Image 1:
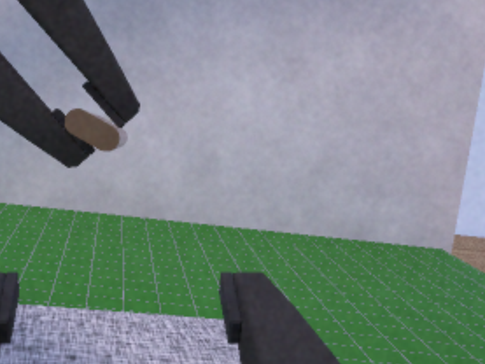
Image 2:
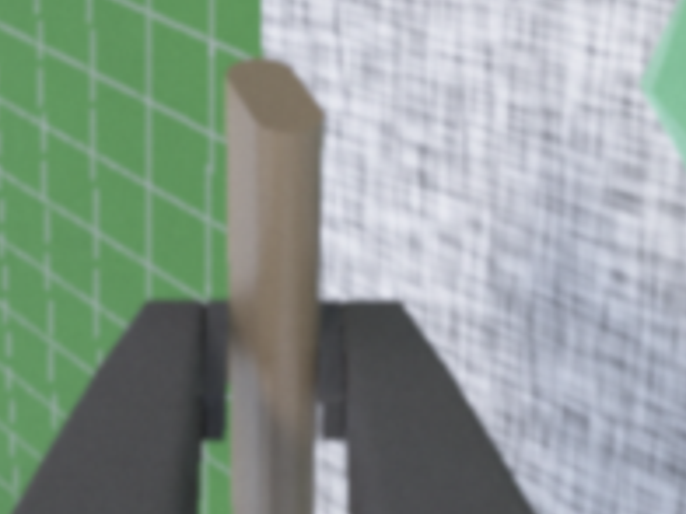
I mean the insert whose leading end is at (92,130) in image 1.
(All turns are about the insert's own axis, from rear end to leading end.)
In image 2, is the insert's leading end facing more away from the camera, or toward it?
Toward
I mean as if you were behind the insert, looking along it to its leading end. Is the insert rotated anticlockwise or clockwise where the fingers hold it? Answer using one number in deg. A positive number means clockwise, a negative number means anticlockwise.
19
